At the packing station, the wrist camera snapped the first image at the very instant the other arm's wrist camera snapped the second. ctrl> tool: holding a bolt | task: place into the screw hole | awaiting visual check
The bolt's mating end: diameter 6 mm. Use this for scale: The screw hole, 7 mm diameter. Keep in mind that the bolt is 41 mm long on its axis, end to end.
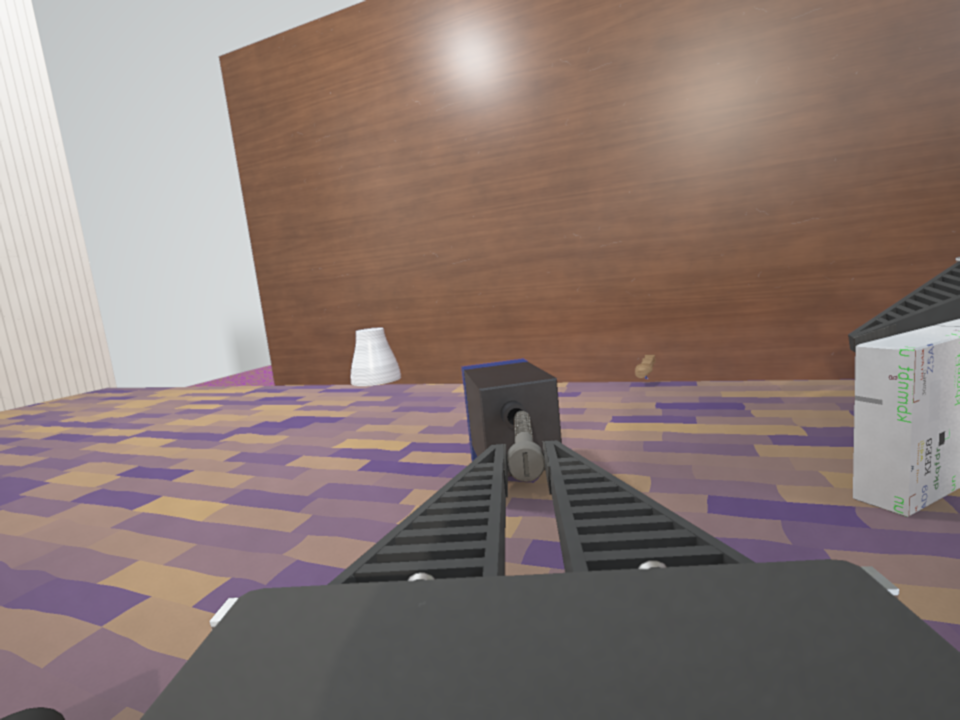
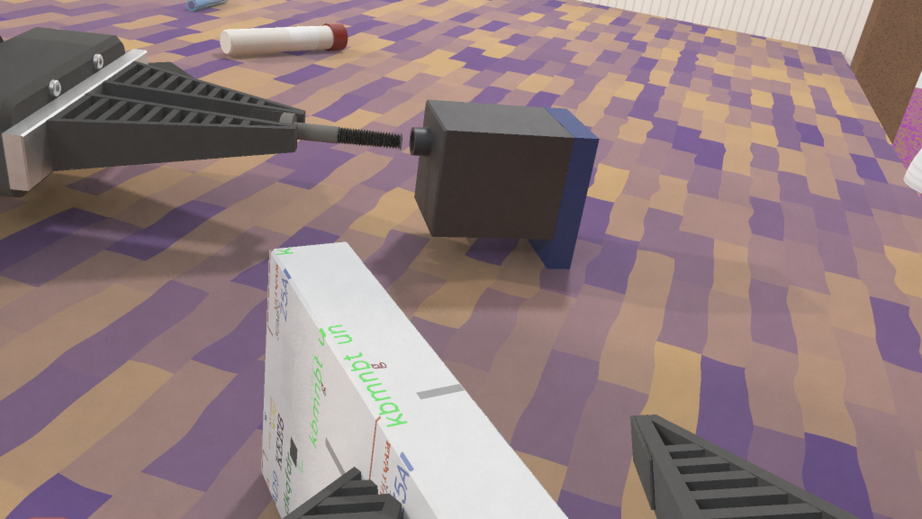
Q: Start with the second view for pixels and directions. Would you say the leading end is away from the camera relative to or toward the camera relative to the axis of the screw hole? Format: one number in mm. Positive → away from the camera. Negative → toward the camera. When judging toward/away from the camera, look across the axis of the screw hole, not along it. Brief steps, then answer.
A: The second view: leading end at [401, 141], screw hole at [412, 141]
The first view: leading end at [522, 418], screw hole at [515, 416]
Let g be the gap along the axis, d the offset away from the second view's camera, and s the offset downward in the second view
s ≈ 0.4 mm
In the second view it looks 3.6 mm out along the axis: 0.98 g + 0.2 d = 3.6
In the first view it looks 1.3 mm across the axis (right is positive): -0.96 d - 0.27 s = 1.3
Solving: g = 4.0 mm, d = -1.5 mm
So: -1.5

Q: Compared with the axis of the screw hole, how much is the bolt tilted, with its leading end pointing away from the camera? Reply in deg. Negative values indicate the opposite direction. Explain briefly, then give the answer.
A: If it were straight, the bolt would be seen about 79° from end-on
It's seen about 92° from end-on
Its tail end leans 92 - 79 = 13° away from the camera, so its leading end points toward the camera
So: -13

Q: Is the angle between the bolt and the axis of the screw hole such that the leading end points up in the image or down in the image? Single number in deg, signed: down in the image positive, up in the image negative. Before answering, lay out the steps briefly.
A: Leading end at [401, 141]
30 mm back along its center line: [314, 132]
If it were straight, that would be at [313, 136]
The difference has a component of 4.3 px up in the image
At about 2.99 px/mm, that's 4.3 / 2.99 = 1.4 mm
Its tail end leans asin(1.4 / 30) = 3° that way, so its leading end points down in the image
So: 3

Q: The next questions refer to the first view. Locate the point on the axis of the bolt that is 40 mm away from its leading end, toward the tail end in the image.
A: [525, 462]

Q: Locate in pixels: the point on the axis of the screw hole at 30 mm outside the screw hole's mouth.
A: [538, 441]

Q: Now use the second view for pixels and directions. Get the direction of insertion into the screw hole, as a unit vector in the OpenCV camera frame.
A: [0.96, 0.01, 0.27]

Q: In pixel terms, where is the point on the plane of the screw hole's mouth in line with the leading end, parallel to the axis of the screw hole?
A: [413, 142]

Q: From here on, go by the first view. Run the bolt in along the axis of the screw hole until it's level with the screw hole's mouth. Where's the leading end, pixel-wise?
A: [519, 415]
